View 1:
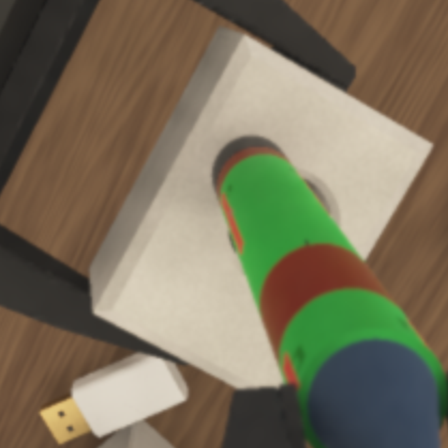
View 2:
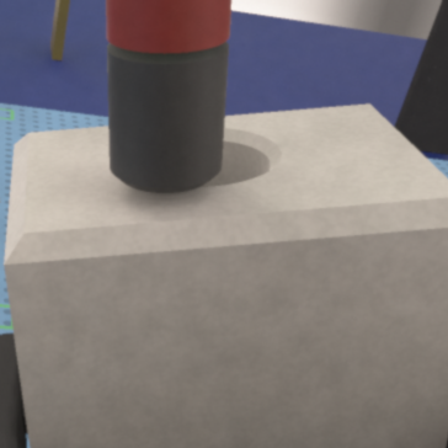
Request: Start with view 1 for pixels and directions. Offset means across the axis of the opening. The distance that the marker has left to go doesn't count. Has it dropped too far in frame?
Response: No

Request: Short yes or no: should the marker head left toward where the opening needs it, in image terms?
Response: No

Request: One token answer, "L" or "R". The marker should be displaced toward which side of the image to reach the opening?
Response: R

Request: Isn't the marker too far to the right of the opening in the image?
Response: No

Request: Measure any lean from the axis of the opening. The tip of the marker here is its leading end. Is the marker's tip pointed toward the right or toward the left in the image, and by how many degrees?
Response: Toward the right, 2°
